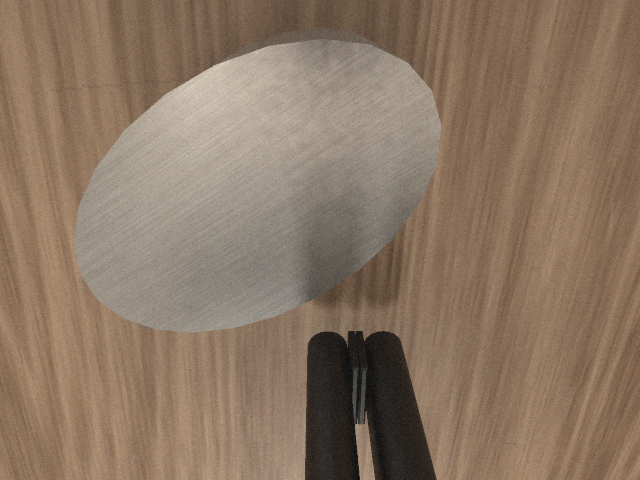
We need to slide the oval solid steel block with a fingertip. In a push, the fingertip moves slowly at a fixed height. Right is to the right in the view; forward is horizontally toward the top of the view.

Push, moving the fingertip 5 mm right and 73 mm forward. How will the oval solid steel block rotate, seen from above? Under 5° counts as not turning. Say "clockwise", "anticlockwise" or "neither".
anticlockwise

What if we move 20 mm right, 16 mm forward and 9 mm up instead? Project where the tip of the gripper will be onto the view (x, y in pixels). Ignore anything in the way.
(448, 326)
